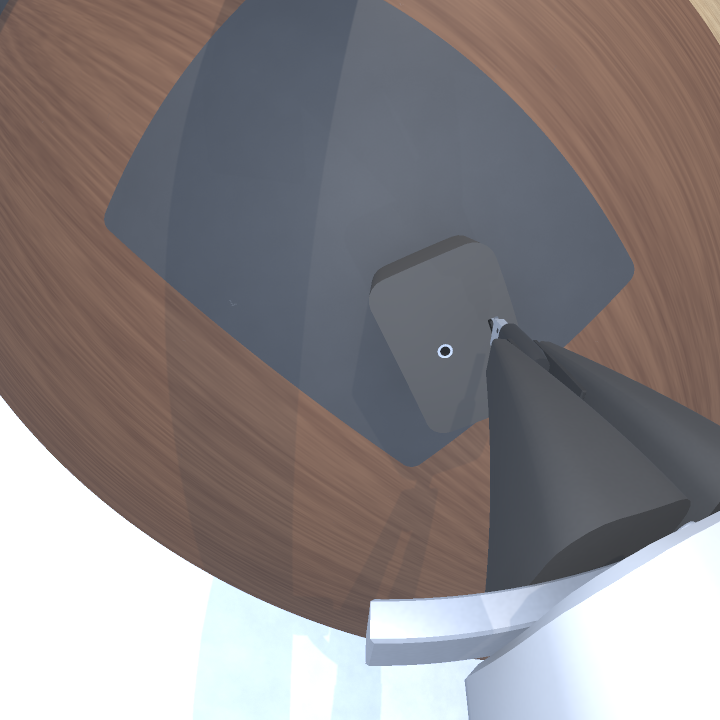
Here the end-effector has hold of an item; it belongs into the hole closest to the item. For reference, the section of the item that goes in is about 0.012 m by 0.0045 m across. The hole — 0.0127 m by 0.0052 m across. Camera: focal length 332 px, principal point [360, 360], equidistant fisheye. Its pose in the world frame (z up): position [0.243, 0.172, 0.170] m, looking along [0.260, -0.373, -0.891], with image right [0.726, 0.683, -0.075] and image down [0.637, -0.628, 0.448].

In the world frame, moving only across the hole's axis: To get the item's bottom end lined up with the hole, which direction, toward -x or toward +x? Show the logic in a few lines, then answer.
Move to the right ≈ 3.4 mm, along [0.73, 0.69, 0.00]
Move toward the bottom of the picture ≈ 2.9 mm, along [0.69, -0.73, 0.00]
x: 3.4 × 0.73 + 2.9 × 0.69 = 4.5 mm
Answer: +x
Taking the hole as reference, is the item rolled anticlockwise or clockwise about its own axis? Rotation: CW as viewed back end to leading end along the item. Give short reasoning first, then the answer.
Across its leading end, its midline runs from [494, 344] to [499, 318]
Matched to the hole, that would run from [500, 343] to [492, 319]
So it's rolled about 28° clockwise
Answer: clockwise
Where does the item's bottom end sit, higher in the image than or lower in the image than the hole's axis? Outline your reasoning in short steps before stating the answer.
Leading end at [496, 331], hole at [496, 330]
Gap along the axis ≈ 9.6 mm
Pushed straight in, it lands at [490, 323]
Its miss has a component of 5.9 px toward the top of the picture
Scale that way ≈ 2.07 px/mm
Offset = 5.9 / 2.07 = 2.9 mm
Answer: higher
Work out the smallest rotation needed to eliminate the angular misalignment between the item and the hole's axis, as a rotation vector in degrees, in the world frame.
[2, -2, 0]
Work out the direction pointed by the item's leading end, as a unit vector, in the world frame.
[-0.03, -0.03, -1.00]
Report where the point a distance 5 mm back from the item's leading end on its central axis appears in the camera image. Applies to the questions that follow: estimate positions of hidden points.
[500, 336]
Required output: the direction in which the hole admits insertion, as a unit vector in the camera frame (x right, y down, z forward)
[0.07, -0.45, 0.89]
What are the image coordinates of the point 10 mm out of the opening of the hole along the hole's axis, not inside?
[503, 338]
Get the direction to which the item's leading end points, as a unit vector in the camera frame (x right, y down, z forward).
[0.03, -0.45, 0.89]
